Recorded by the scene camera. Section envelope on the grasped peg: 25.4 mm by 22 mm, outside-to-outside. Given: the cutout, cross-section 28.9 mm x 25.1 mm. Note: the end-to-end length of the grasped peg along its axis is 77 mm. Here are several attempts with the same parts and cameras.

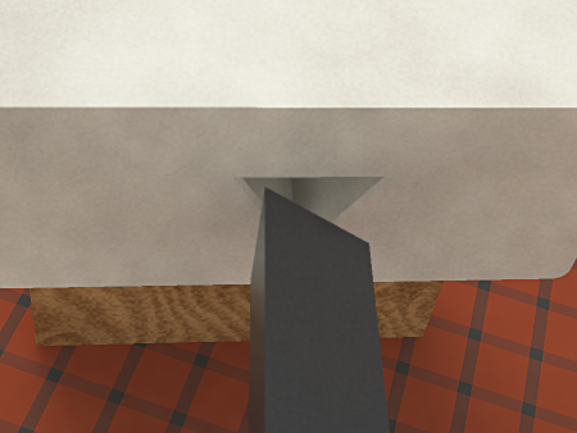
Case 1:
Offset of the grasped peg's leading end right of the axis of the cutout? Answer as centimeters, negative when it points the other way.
-0.36

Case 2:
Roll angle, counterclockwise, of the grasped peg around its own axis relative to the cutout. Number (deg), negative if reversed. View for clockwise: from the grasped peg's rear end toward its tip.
-32

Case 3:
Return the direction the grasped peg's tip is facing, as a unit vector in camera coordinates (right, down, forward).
[0.01, -0.59, 0.81]

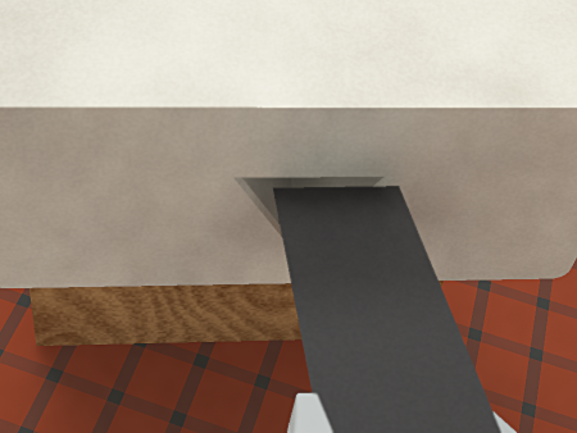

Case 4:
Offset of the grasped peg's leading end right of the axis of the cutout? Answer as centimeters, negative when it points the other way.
+0.46

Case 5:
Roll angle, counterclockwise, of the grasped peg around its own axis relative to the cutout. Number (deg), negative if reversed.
+1

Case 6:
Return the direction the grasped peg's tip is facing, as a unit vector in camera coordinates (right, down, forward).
[-0.08, -0.38, 0.92]

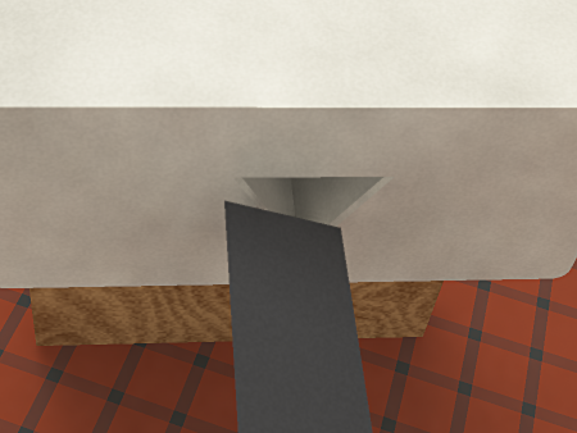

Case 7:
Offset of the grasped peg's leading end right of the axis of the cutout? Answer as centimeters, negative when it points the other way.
-0.91

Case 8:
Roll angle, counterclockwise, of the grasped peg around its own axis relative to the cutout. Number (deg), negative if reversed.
-21

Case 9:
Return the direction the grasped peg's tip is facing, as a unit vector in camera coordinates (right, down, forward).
[-0.07, -0.71, 0.70]

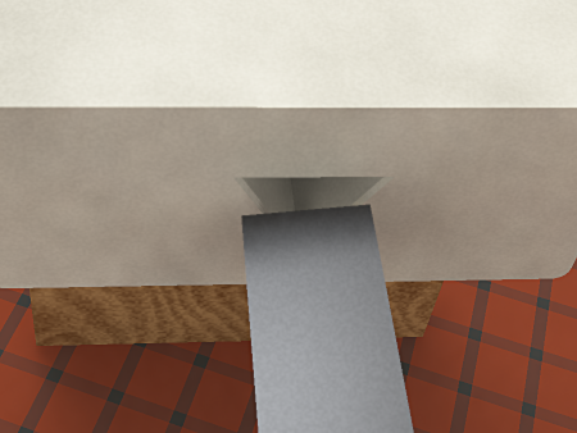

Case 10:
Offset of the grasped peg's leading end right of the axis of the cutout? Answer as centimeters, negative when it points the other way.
-0.13

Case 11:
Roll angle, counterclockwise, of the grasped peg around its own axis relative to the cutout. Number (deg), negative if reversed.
+7

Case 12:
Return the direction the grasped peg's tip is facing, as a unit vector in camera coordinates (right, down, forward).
[-0.07, -0.70, 0.71]

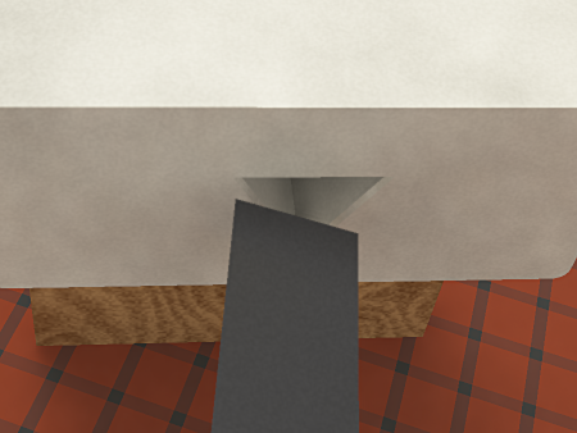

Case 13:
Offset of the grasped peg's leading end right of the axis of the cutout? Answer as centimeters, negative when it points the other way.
-0.58

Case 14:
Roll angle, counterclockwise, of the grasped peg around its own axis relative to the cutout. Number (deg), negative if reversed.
-15

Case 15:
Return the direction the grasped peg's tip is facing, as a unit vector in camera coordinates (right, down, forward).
[0.07, -0.69, 0.72]

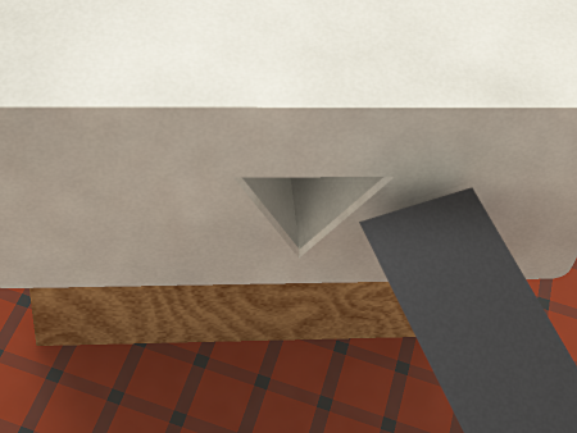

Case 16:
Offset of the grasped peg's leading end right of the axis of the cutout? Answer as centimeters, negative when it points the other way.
+1.91

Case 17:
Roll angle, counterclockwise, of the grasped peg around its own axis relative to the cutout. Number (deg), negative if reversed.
0

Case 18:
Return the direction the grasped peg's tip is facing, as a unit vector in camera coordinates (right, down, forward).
[-0.36, -0.75, 0.55]

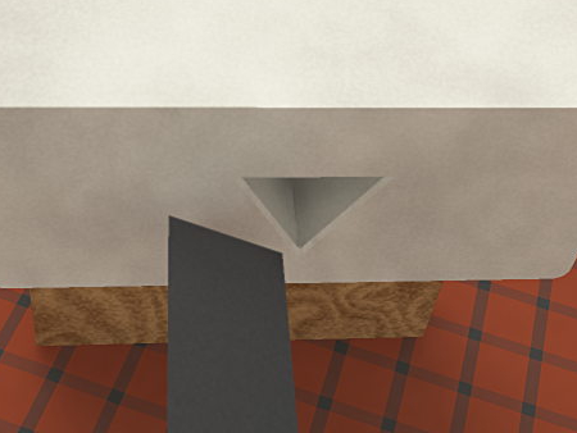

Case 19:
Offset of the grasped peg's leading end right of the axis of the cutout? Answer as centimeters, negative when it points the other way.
-2.11

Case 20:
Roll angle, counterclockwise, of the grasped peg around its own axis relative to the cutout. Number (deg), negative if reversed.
-28

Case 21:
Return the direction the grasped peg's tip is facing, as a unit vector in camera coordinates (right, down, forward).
[-0.05, -0.70, 0.71]

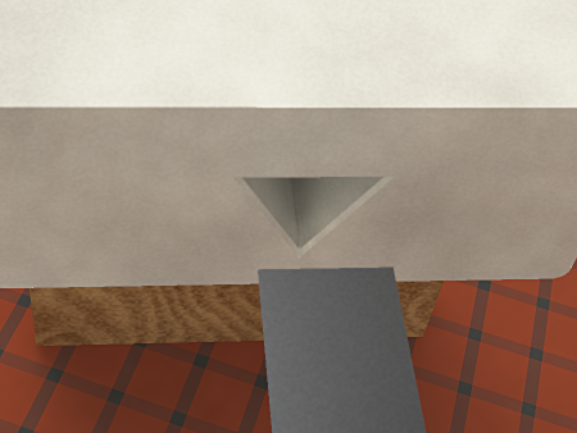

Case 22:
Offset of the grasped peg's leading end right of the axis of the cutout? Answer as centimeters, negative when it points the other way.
0.00

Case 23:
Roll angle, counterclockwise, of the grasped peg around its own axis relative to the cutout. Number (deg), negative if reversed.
0

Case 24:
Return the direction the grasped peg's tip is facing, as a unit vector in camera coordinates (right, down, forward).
[-0.07, -0.70, 0.71]
